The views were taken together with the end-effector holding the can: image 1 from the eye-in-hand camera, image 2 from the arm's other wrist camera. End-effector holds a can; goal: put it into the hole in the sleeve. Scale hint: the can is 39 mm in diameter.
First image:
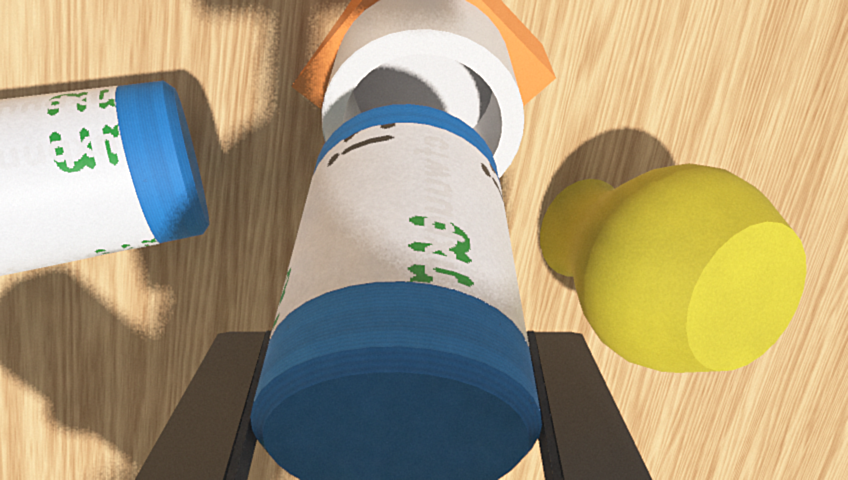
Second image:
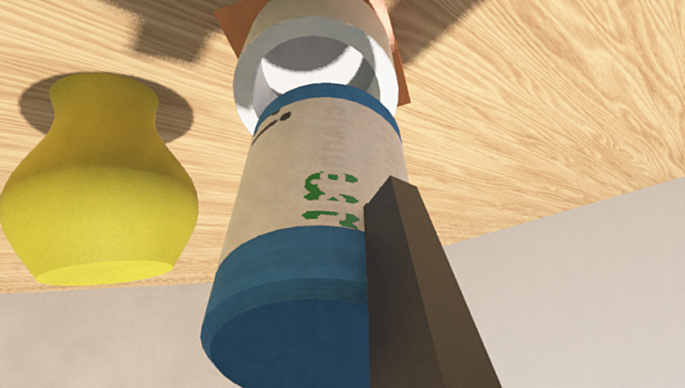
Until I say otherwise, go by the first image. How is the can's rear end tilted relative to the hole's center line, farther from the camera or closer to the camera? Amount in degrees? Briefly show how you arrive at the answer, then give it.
Leading end at (407, 181)
50 mm back along its center line: (399, 382)
If it were straight, that would be at (399, 382)
The difference has a component of 0.0 px closer to the camera
At about 3.82 px/mm, that's 0.0 / 3.82 = 0.0 mm
Its rear end leans asin(0.0 / 50) = 0° that way
Answer: 0°

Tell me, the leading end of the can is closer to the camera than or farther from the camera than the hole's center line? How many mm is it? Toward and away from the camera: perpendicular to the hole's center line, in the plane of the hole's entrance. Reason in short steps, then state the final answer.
The first image: leading end at (407, 181), hole at (422, 131)
The second image: leading end at (327, 145), hole at (315, 99)
Let g be the gap along the axis, d the offset away from the first image's camera, and s the offset to the right in the first image
s ≈ -3.5 mm
In the first image it looks 10.7 mm out along the axis: 0.51 g + 0.86 d + 0.02 s = 10.7
In the second image it looks 11.6 mm out along the axis: 0.5 g - 0.34 d + 0.8 s = 11.6
Solving: g = 26.6 mm, d = -3.2 mm
Answer: 3.2 mm closer

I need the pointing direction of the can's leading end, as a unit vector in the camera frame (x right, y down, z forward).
[0.00, -0.67, 0.74]

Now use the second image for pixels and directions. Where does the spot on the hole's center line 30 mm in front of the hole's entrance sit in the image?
(310, 157)

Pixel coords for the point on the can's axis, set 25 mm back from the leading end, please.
(324, 211)

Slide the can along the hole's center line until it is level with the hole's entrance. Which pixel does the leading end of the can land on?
(329, 95)

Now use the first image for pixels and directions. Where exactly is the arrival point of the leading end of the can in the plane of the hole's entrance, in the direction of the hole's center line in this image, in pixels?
(409, 119)
